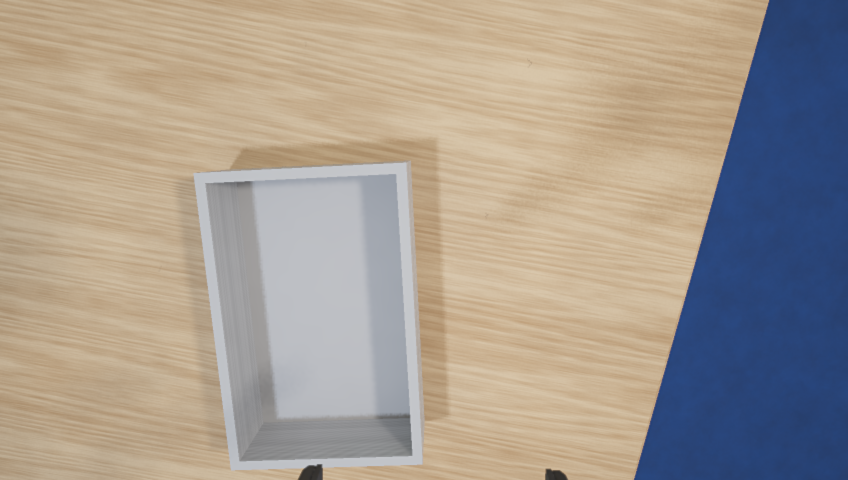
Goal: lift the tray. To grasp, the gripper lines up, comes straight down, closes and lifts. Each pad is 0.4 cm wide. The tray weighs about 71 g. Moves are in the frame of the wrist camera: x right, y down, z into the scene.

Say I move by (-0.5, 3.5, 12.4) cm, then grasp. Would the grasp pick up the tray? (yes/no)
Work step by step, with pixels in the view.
Open fingertips: (367, 424) and (466, 425)
Their height above the table: 2.3 cm
Way in: clear.
The fingers overlap it by 1.1 cm from their tips.
Width at the pads: 0.3 cm
Once gripped, the pads press on it head-on.
Weight: about 71 g
Center of mass: (325, 308), 6.4 cm horizontally from the middle of where it's gripped
The pads can hold that.
Answer: yes
